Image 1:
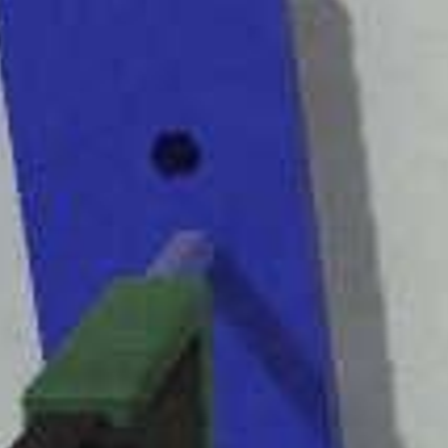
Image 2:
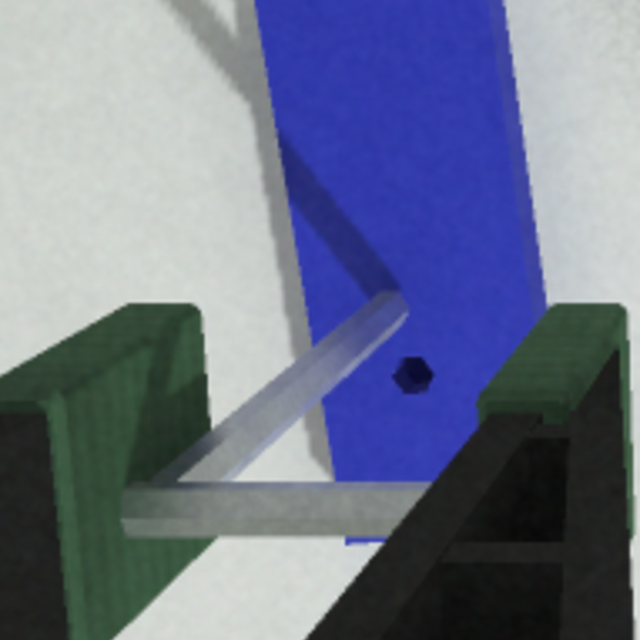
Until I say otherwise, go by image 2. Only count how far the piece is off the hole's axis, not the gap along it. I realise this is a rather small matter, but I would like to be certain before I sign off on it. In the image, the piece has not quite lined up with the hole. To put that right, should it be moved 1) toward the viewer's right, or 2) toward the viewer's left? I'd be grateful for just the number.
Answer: 1

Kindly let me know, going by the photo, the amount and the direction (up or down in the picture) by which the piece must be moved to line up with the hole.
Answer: Down, 5.8 mm

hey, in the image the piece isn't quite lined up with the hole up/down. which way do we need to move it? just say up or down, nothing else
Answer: down
